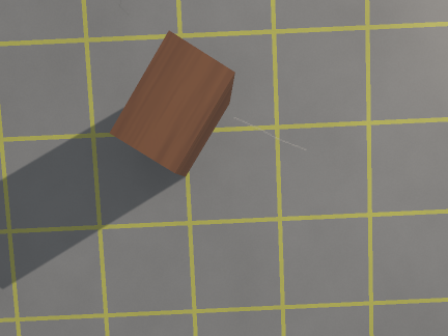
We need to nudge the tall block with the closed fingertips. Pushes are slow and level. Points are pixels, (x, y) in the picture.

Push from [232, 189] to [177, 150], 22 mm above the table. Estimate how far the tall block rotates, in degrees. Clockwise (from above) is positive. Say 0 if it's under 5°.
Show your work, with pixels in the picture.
In the picture, it goes mostly left.
The center of mass is at [178, 116]. Projected to the push's height, it's at [180, 120].
The push's line passes below the center of mass.
Pushing left, below the center of mass, turns it clockwise.
Answer: 28
